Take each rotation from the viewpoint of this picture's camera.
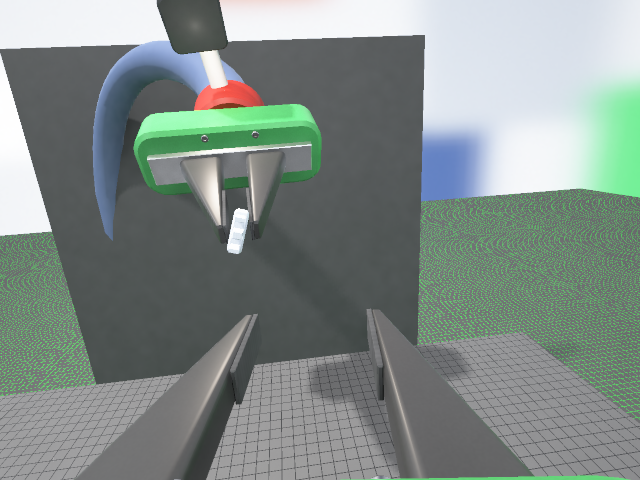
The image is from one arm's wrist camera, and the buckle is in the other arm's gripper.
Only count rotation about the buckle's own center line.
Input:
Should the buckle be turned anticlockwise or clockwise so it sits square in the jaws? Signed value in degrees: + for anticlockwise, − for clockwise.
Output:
19.5
